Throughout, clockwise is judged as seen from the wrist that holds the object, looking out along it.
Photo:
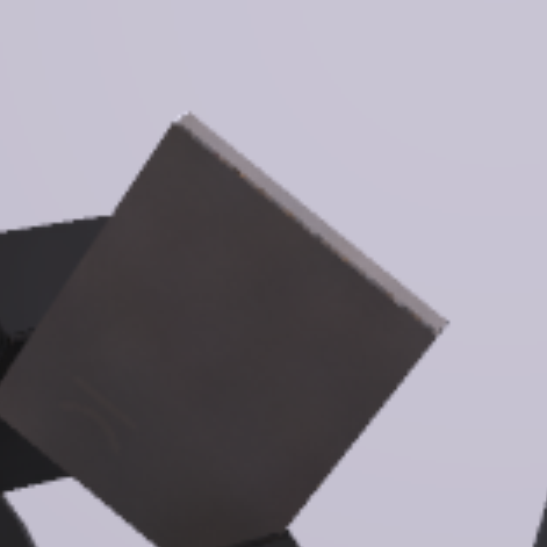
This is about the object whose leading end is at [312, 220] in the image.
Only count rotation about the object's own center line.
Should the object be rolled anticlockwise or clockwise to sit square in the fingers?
Anticlockwise
